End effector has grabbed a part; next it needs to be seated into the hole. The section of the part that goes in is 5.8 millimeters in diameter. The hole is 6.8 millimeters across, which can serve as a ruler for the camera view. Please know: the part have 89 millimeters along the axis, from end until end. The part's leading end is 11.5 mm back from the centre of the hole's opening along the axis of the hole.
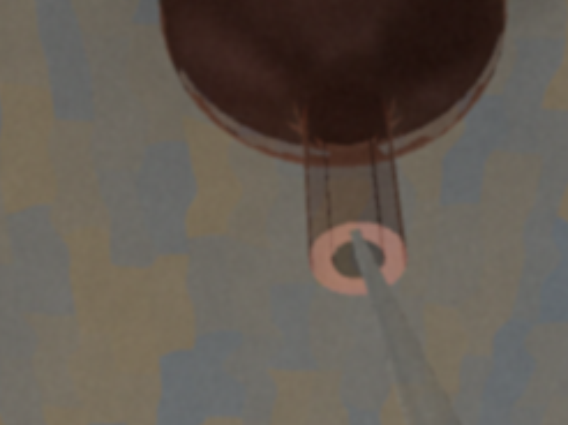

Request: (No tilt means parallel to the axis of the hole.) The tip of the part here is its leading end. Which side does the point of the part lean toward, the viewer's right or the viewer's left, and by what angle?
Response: The viewer's left, 14°
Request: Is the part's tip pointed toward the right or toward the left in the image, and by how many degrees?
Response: Toward the left, 14°
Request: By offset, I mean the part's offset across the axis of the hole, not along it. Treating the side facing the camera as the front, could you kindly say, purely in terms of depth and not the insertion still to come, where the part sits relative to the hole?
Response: In front of it
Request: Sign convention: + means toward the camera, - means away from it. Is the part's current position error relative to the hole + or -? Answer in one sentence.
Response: The error is +.
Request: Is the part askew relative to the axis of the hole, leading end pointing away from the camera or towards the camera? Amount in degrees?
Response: towards, 15 deg
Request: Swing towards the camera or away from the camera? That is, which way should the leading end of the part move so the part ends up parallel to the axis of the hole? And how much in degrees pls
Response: away, 15 deg
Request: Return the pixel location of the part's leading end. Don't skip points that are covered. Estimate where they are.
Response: (354, 232)
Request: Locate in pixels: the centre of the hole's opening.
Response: (358, 259)
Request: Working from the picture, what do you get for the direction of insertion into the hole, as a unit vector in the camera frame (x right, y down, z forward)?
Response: [-0.14, -0.73, 0.67]
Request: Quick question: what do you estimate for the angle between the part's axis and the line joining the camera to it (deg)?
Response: 57 deg
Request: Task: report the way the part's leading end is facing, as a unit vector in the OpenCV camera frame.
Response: [-0.37, -0.83, 0.41]
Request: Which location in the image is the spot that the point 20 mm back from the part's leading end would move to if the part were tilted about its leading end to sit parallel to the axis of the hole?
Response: (366, 361)
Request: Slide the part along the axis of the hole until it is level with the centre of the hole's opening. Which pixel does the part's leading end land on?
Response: (349, 167)
